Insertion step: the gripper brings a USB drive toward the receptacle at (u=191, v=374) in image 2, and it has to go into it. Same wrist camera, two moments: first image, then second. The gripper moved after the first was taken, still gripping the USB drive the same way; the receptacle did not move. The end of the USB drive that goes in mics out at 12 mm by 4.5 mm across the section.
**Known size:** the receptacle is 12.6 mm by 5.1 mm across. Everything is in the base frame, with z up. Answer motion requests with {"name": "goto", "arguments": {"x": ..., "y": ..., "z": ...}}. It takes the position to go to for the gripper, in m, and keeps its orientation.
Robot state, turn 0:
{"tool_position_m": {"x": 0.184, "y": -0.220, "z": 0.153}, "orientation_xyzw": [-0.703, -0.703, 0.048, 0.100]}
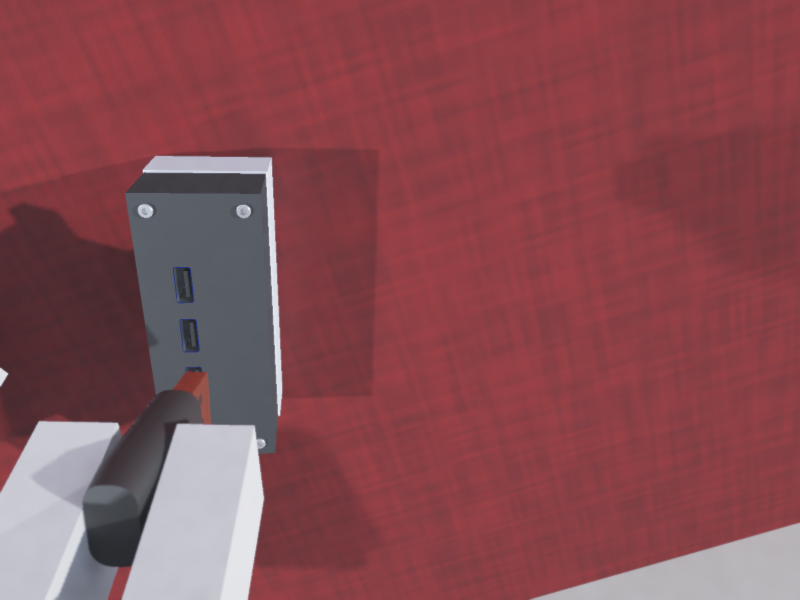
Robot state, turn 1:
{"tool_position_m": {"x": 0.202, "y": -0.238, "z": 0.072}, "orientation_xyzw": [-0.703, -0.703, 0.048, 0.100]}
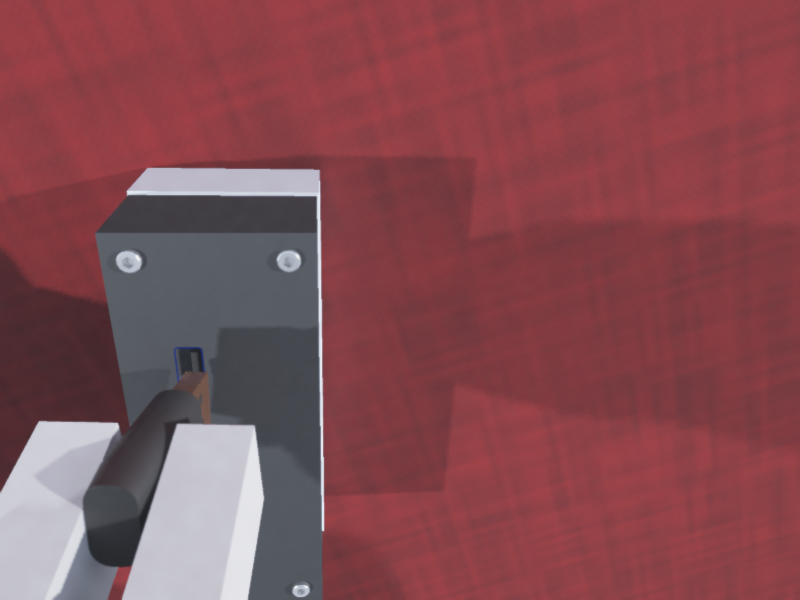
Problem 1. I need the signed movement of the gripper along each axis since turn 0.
{"x": 0.018, "y": -0.018, "z": -0.081}
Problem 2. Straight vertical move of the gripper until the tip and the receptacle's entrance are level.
{"name": "goto", "arguments": {"x": 0.202, "y": -0.238, "z": 0.067}}
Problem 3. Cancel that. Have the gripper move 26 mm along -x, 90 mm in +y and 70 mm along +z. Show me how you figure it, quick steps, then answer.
Now at {"x": 0.202, "y": -0.238, "z": 0.072}
Move by {"x": -0.026, "y": 0.090, "z": 0.070}
x: 0.202 - 0.026 = 0.176
y: -0.238 + 0.090 = -0.148
z: 0.072 + 0.070 = 0.142
Answer: {"name": "goto", "arguments": {"x": 0.176, "y": -0.148, "z": 0.142}}
